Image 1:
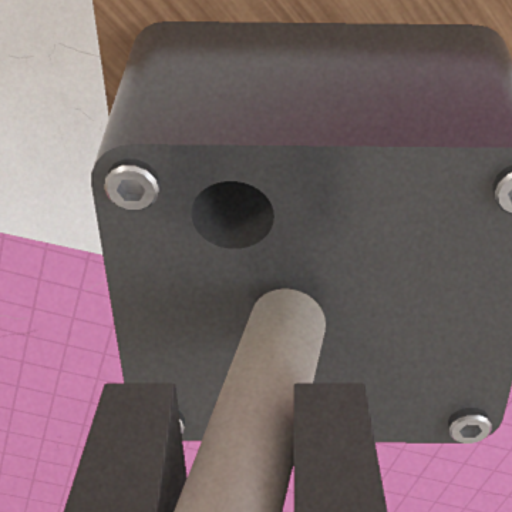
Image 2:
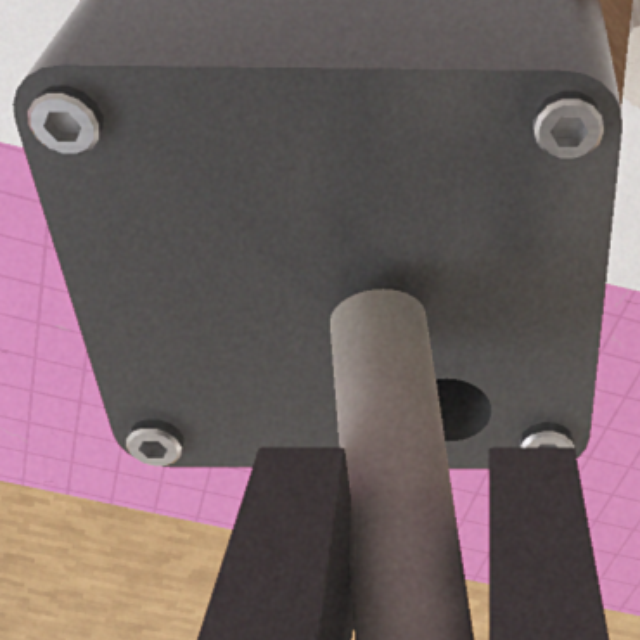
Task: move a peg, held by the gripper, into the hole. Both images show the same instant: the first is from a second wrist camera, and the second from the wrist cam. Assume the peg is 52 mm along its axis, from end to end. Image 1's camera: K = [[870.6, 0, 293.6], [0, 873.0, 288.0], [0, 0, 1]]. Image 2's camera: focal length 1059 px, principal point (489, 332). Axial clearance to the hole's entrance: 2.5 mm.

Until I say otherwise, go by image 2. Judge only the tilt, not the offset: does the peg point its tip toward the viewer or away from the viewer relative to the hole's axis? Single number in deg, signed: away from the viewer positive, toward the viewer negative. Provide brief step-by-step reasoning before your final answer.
If it were straight, the peg would be seen about 40° from end-on
It's seen about 51° from end-on
Its tail end leans 51 - 40 = 11° away from the viewer, so its tip points toward the viewer
So: -11
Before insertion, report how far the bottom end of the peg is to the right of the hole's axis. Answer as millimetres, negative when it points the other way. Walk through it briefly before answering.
Tip at (378, 320), hole at (447, 410)
Gap along the axis ≈ 2.5 mm
Pushed straight in, it lands at (380, 306)
Its miss has a component of 75.4 px to the left
Scale that way ≈ 8.45 px/mm
Offset = 75.4 / 8.45 = 8.9 mm
So: -8.9
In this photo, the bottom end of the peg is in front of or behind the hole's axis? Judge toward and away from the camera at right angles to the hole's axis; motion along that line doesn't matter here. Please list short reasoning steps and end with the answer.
Image 2: tip at (378, 320), hole at (447, 410)
Image 1: tip at (288, 322), hole at (232, 216)
Let g be the gap along the axis, d the offset away from image 2's camera, and s the offset to the right in image 2
s ≈ -8.9 mm
In image 2 it looks -9.7 mm out along the axis: 0.7 g + 0.71 d + 0.03 s = -9.7
In image 1 it looks 14.1 mm out along the axis: 0.59 g - 0.81 d + 0.01 s = 14.1
Solving: g = 2.5 mm, d = -15.7 mm
So: in front
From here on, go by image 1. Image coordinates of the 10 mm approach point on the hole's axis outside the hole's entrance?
(228, 263)
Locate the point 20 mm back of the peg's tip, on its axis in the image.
(262, 405)
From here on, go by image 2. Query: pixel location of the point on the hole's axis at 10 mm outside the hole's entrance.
(444, 471)
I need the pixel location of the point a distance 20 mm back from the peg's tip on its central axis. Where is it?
(395, 474)
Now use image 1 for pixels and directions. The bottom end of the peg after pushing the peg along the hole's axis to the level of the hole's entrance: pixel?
(288, 310)
